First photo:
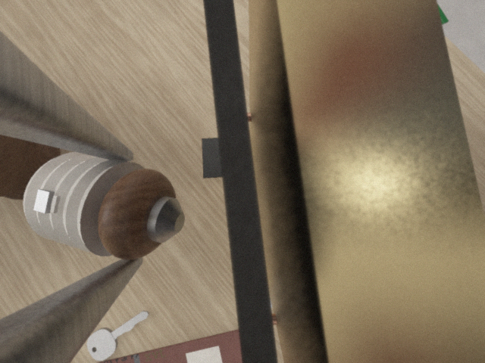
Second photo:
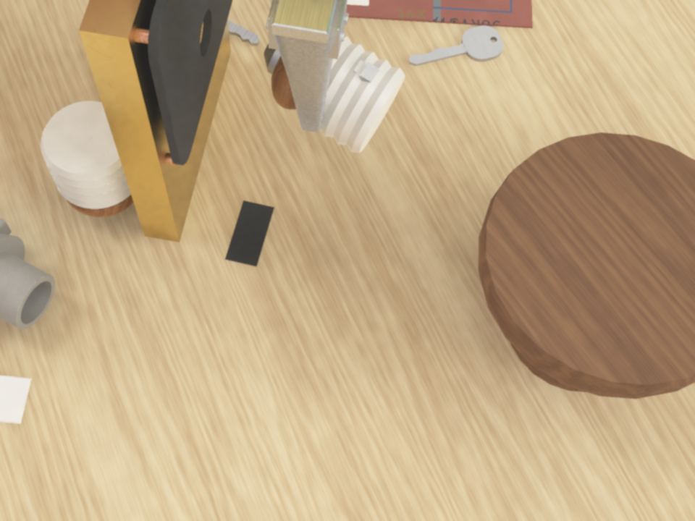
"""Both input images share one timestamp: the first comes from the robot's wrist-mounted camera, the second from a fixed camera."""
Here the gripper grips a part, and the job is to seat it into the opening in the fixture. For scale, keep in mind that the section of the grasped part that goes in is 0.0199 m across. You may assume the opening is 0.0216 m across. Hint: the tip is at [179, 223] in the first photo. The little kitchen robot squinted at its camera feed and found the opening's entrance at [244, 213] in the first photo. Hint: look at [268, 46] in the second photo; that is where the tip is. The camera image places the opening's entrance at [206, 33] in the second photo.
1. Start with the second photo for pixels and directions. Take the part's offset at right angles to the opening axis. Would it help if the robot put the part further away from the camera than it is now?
No
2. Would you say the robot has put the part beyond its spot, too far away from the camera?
Yes
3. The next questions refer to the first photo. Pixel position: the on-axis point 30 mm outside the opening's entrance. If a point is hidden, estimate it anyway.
[172, 221]
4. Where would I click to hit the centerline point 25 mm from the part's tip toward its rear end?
[131, 210]
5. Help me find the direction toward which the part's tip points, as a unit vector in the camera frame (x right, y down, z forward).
[0.96, 0.19, -0.22]
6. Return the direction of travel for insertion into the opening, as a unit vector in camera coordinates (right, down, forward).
[0.99, -0.12, -0.03]
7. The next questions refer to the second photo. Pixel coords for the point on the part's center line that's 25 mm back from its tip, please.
[315, 74]
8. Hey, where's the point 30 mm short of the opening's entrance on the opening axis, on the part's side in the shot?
[271, 44]
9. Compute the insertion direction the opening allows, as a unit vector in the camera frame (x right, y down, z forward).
[-0.99, -0.17, 0.03]
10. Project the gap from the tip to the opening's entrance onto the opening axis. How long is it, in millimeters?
28.2 mm
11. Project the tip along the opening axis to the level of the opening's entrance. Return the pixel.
[207, 36]
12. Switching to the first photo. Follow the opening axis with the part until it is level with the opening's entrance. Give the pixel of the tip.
[244, 215]
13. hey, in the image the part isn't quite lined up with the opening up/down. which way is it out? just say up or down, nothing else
down
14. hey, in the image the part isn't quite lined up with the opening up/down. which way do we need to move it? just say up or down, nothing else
up
